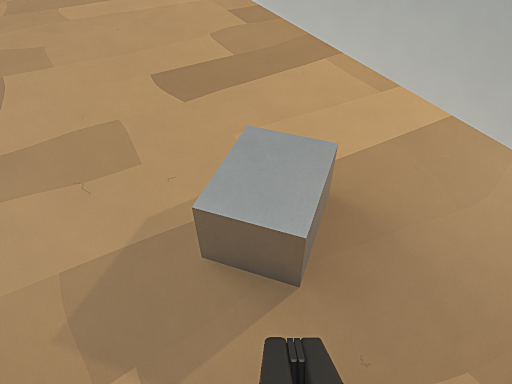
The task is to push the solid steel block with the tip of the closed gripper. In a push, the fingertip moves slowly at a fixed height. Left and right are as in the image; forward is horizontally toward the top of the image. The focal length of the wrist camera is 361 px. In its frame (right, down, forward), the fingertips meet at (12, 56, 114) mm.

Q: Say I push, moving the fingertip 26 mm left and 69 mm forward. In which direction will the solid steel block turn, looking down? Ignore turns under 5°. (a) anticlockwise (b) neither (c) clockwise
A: c
